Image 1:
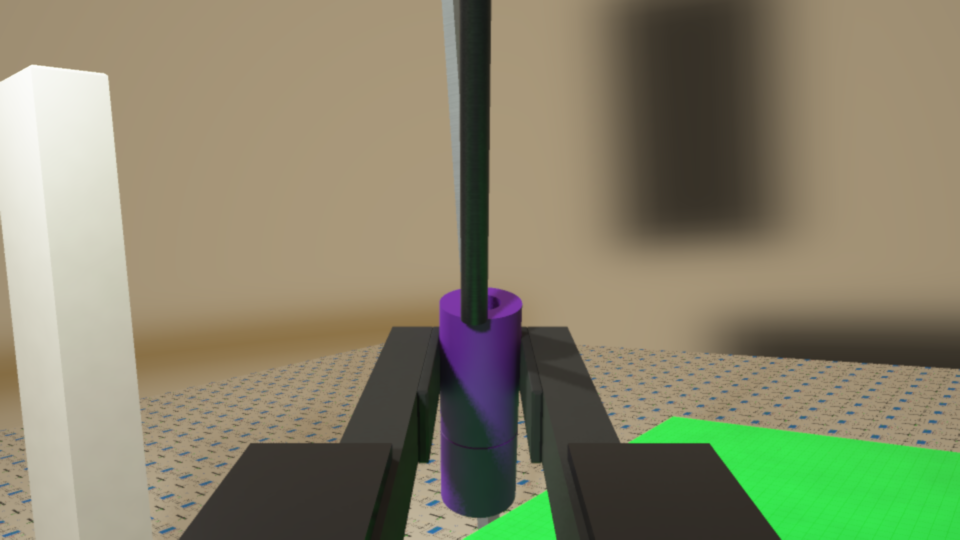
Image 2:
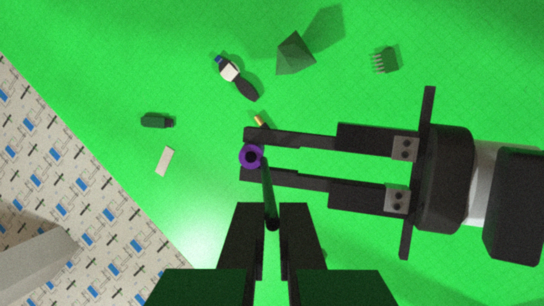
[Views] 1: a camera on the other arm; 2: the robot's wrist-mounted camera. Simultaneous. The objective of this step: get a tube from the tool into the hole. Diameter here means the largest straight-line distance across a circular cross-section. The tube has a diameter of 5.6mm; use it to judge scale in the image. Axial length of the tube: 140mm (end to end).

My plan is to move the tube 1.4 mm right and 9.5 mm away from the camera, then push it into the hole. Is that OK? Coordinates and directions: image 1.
Not yet. Swing the tube's rear end 2.7 deg away from the camera, pivoting on its tip. Then make that move, and push it straight in.
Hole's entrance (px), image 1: (480, 302)
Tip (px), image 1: (474, 319)
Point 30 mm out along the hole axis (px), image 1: (482, 165)
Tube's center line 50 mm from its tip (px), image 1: (475, 66)
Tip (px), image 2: (263, 160)
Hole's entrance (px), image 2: (250, 157)
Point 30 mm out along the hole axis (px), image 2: (248, 164)
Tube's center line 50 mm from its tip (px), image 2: (265, 174)
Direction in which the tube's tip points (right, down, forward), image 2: [-0.04, -0.16, 0.99]
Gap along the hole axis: 0.3 mm
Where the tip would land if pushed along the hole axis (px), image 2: (263, 160)
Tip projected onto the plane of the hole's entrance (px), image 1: (474, 320)

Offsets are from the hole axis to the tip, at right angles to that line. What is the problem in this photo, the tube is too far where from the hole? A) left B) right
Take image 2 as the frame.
B

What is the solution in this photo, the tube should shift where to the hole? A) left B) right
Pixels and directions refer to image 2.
A
